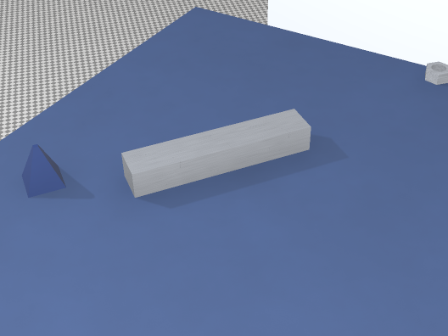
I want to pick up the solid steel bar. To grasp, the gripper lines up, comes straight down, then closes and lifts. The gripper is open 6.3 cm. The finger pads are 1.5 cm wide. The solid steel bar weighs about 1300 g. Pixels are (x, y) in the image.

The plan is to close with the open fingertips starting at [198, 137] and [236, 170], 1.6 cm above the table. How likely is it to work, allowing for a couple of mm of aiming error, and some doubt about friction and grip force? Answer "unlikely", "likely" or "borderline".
borderline
